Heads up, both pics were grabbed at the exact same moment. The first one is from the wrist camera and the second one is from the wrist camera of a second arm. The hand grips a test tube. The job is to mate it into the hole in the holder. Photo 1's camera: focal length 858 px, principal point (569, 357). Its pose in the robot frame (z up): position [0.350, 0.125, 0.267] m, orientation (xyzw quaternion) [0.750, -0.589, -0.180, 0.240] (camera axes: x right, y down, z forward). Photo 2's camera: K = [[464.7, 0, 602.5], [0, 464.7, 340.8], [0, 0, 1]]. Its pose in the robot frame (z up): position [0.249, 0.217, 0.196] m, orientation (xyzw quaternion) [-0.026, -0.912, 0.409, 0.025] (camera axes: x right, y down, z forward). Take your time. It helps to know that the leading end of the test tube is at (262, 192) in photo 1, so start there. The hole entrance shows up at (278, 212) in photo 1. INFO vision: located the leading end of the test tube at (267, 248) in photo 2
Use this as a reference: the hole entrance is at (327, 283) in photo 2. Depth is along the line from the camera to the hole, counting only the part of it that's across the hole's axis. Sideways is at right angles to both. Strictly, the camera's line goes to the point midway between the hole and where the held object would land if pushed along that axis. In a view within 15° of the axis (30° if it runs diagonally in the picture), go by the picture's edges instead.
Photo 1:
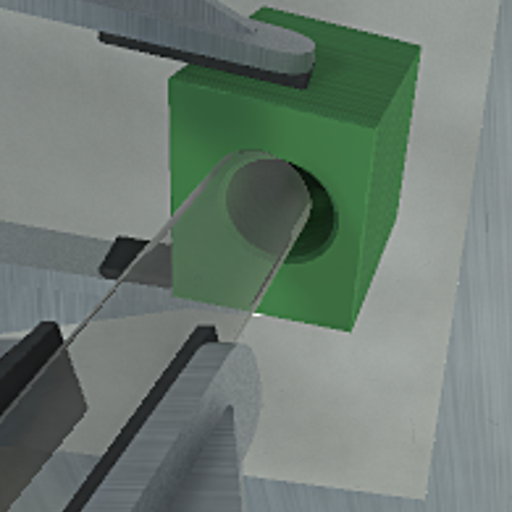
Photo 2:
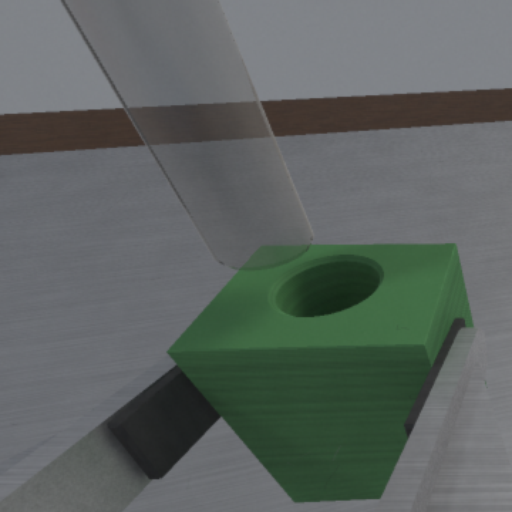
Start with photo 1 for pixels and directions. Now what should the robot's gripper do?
Shift the test tube 3 mm right and 5 mm to the far side. Then push it straight in.
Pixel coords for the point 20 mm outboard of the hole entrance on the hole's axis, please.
(233, 280)
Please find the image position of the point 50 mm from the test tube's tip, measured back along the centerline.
(85, 445)
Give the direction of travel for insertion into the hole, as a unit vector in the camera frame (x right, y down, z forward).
[0.01, -0.57, 0.82]
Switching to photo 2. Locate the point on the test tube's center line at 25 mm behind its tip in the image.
(173, 59)
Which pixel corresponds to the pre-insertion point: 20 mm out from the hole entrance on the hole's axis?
(271, 161)
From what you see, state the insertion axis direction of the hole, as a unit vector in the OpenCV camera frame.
[-0.03, 0.73, 0.68]
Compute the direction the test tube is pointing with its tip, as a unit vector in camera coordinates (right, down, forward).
[-0.06, 0.73, 0.68]
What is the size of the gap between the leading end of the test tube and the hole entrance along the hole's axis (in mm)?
7 mm
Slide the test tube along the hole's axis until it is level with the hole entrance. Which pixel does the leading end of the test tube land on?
(287, 285)
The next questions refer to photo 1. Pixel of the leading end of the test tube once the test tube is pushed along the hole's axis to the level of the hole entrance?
(277, 172)
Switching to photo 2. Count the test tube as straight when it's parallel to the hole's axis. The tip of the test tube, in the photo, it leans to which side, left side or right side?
left
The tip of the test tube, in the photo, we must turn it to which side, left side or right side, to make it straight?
right
